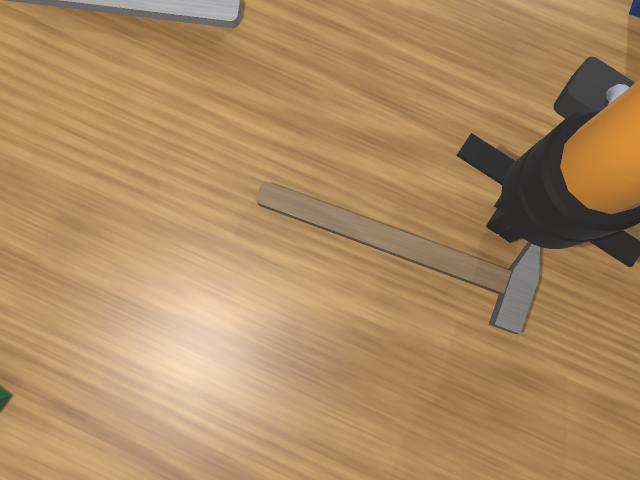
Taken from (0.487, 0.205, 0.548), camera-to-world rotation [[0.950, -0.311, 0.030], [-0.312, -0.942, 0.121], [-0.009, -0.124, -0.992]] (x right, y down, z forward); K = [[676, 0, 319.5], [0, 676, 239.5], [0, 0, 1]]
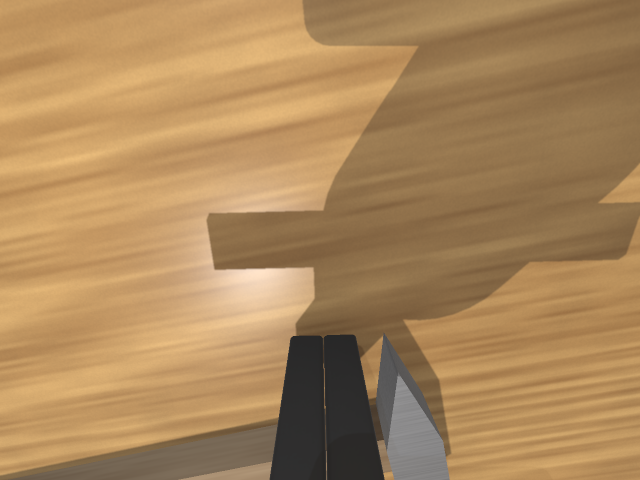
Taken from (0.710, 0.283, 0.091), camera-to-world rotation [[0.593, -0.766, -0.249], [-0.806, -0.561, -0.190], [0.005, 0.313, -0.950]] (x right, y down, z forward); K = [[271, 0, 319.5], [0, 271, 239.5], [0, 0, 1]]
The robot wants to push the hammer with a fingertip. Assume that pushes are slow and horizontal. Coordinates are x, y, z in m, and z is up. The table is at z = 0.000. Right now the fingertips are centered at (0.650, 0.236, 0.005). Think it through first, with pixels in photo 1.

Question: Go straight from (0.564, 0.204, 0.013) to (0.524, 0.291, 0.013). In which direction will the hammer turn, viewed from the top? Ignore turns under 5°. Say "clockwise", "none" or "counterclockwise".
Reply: Center of mass: (496, 282)
Path: (419, 295) to (336, 208)
Looking along the push, its line passes 0.052 m left of the center of mass.
Pushing on the left turns it clockwise.
Answer: clockwise
